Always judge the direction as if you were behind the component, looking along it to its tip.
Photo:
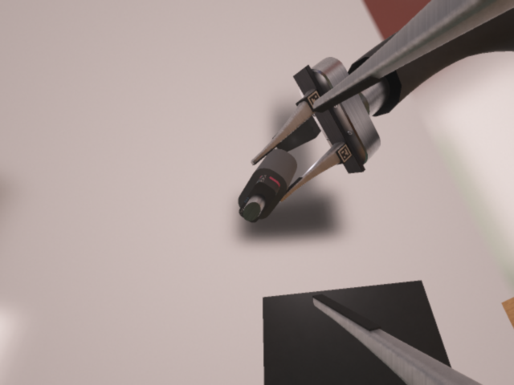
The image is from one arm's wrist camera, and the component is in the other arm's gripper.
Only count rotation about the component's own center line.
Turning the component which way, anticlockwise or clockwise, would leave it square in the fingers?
anticlockwise
